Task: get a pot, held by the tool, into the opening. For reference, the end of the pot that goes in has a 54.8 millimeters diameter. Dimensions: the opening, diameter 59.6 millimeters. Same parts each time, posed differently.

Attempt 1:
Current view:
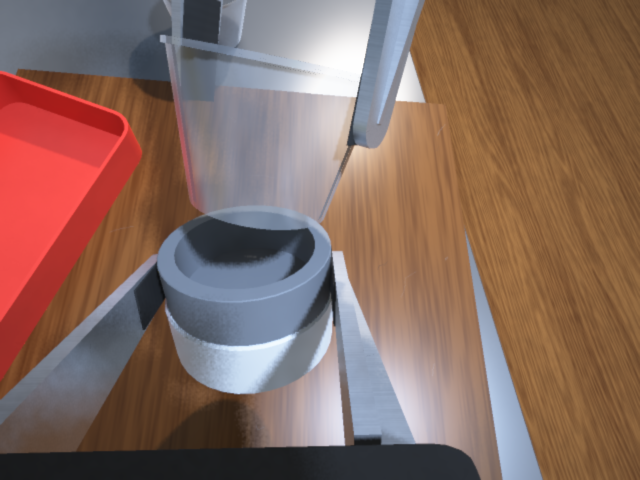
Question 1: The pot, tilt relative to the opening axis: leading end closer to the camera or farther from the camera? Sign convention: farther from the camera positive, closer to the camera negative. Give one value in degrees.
-8
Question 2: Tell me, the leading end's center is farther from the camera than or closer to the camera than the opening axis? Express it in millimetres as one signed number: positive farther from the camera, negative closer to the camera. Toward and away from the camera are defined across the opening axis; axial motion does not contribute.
1
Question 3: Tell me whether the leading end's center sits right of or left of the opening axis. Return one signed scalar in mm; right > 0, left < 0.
7
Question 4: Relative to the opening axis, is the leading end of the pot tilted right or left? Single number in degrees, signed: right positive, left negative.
-12
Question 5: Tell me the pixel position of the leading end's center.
[259, 203]
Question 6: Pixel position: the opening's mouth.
[246, 244]

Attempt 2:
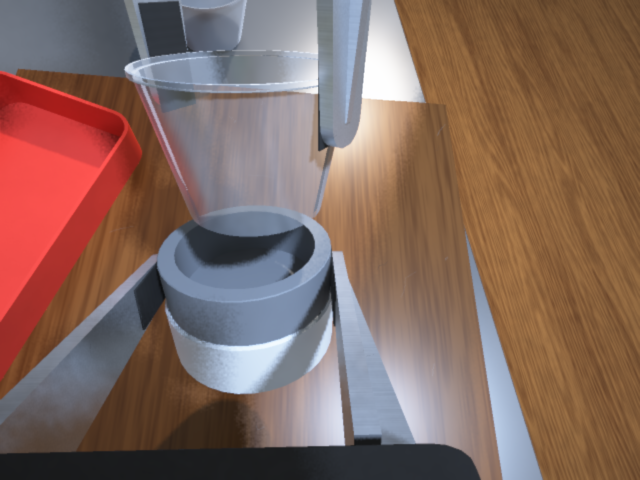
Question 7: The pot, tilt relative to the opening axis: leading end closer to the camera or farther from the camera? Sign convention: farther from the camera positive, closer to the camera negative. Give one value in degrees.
-1
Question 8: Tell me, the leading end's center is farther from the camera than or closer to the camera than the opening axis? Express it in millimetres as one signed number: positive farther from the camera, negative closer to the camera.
7
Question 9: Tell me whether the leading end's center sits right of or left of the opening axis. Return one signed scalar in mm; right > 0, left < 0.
6
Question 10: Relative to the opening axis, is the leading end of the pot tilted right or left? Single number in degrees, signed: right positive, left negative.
-1
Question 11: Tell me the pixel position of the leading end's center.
[256, 203]
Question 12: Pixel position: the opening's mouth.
[246, 244]

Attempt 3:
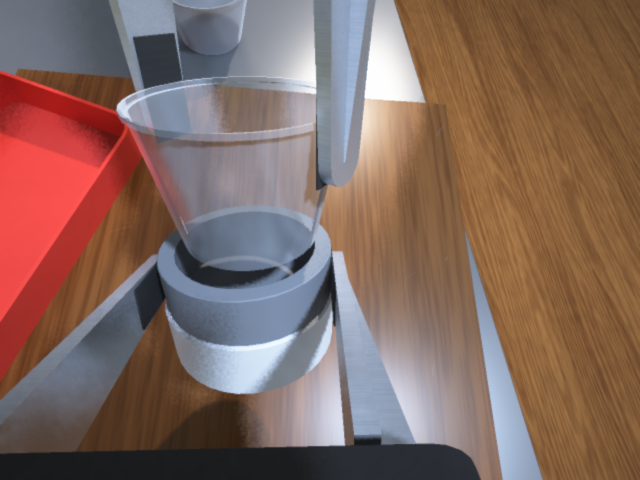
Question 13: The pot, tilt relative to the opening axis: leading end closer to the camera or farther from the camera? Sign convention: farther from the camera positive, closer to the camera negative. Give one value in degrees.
0
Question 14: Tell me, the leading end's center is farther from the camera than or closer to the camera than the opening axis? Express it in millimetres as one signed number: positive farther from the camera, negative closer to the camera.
0
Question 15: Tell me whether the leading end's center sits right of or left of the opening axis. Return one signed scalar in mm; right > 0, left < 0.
3
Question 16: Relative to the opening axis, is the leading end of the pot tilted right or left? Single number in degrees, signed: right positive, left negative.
0
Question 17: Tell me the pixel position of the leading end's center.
[252, 231]
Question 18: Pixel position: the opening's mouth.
[246, 244]
